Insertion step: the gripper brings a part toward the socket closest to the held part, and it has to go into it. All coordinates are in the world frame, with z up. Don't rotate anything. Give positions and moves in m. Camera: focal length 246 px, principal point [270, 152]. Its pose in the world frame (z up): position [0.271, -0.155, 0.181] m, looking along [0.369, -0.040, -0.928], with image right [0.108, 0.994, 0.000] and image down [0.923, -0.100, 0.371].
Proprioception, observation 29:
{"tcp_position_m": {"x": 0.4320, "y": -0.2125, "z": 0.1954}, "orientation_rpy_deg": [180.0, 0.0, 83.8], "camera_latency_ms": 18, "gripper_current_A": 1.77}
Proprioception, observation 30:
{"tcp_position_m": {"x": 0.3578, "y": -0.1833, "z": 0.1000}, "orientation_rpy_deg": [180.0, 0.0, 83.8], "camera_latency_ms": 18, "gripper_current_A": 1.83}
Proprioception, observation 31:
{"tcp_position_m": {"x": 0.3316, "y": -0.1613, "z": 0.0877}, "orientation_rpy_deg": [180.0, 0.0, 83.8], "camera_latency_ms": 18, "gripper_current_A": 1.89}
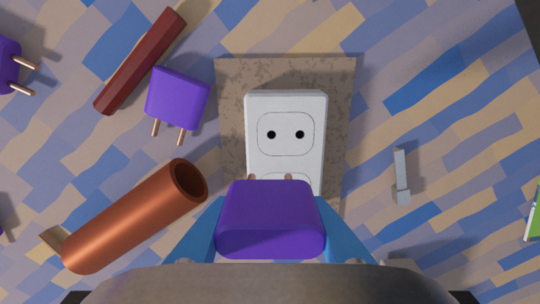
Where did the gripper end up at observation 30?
{"x": 0.3578, "y": -0.1833, "z": 0.1000}

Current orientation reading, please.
[180.0, 0.0, 83.8]

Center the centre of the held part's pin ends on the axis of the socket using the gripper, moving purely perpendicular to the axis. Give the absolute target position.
{"x": 0.3232, "y": -0.1498, "z": 0.0877}
